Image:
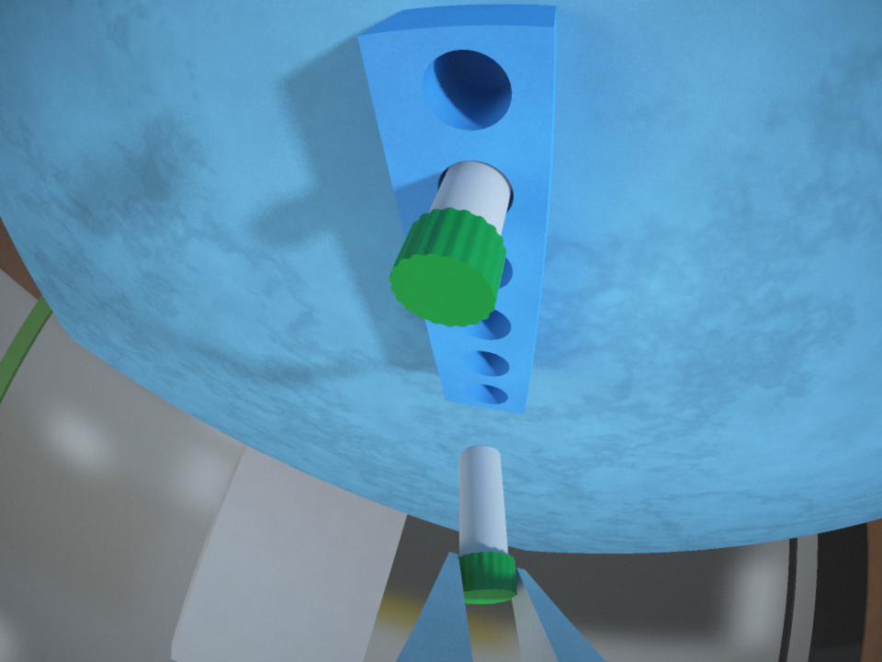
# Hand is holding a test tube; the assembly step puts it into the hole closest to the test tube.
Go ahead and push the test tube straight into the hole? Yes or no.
No. Tilt the test tube's back end 13° to the left and 18° away from the viewer, pivoting on its leading end. Shift the test tube 2.8 mm to the left and 5.9 mm away from the viewer. Then guide it straight in.
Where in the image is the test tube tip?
(479, 455)
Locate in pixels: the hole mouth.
(487, 394)
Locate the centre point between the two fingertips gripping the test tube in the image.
(483, 567)
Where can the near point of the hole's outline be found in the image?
(489, 385)
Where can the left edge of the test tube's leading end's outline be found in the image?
(461, 454)
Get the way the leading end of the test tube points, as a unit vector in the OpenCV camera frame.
[0.02, -0.62, 0.79]
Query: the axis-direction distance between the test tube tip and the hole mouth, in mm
33.9 mm
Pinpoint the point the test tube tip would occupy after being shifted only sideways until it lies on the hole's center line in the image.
(472, 457)
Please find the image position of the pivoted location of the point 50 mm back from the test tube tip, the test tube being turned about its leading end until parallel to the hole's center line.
(452, 562)
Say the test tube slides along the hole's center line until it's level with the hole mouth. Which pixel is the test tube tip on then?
(494, 390)
